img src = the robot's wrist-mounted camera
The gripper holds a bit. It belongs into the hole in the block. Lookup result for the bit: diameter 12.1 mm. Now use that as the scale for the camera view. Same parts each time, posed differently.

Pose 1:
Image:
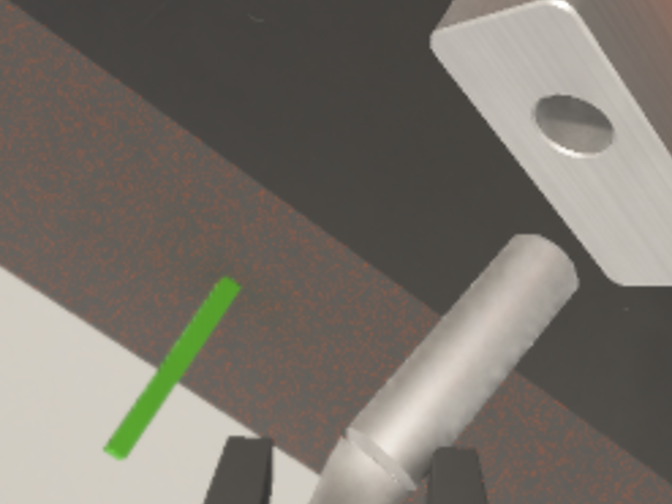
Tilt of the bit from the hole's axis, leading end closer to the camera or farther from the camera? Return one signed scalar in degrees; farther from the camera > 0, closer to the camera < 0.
-3.8
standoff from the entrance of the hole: 15.8 mm

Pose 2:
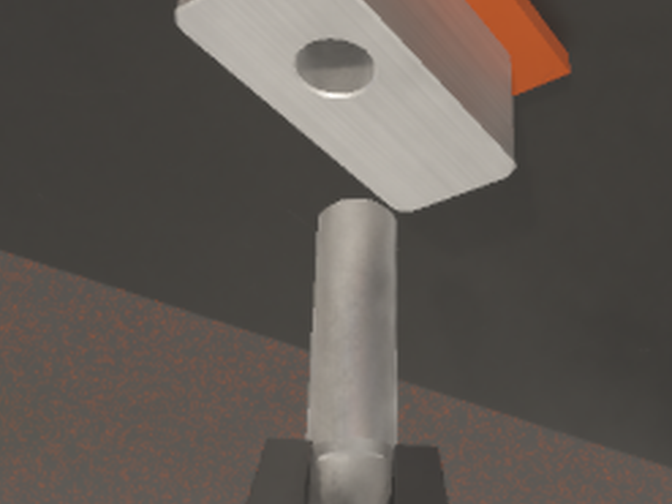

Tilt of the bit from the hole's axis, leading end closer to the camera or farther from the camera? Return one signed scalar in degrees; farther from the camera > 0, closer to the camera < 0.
1.3
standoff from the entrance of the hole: 18.3 mm
